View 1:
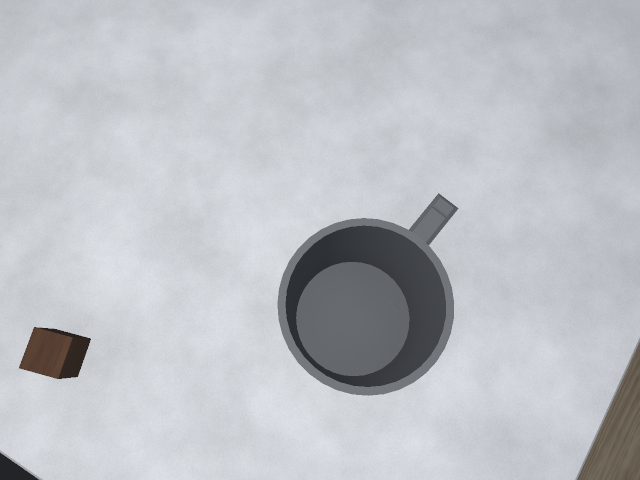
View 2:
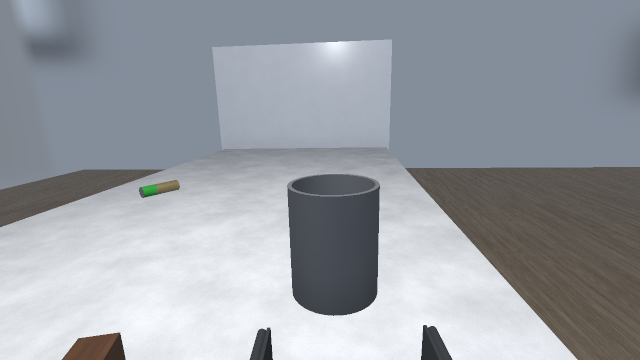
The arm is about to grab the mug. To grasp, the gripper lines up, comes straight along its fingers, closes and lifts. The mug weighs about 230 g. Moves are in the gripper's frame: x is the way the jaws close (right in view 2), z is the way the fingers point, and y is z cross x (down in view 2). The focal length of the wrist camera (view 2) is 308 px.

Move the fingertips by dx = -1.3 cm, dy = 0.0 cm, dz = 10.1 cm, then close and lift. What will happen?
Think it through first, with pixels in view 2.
Open fingertips: (275, 254) and (367, 252)
Their height above the table: 4.3 cm
Way in: a finger hits the mug at (369, 271).
Answer: A finger hits the mug on the way in.
